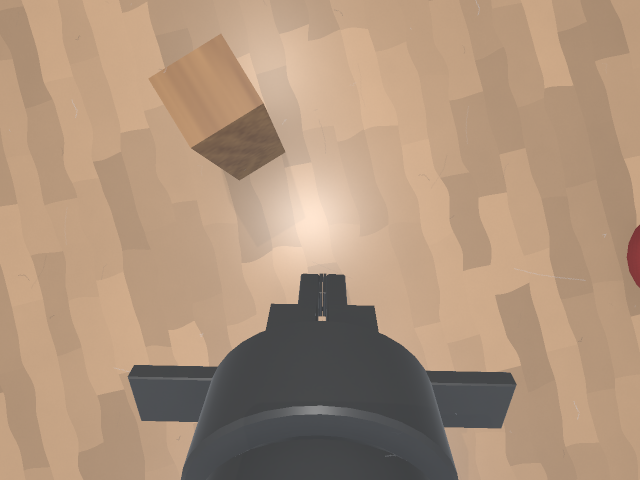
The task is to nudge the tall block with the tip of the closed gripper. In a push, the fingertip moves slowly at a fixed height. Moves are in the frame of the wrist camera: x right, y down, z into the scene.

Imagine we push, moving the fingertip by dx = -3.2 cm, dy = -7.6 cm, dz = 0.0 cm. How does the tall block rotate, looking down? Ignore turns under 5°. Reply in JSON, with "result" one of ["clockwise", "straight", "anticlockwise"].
{"result": "anticlockwise"}

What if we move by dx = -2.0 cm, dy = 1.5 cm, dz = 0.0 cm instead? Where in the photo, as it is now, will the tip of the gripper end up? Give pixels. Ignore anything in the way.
[282, 315]
